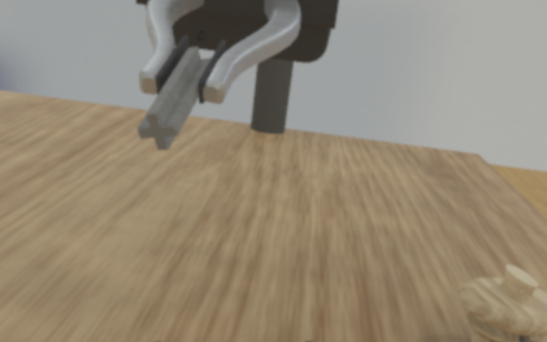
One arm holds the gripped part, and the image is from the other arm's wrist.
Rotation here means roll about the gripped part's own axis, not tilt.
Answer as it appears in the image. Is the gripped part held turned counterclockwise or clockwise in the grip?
counterclockwise
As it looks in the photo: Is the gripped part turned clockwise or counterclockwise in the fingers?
counterclockwise
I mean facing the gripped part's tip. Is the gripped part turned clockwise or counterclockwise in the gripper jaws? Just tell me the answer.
counterclockwise
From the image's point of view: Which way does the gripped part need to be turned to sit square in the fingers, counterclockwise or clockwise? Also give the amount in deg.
clockwise, 14.4 deg
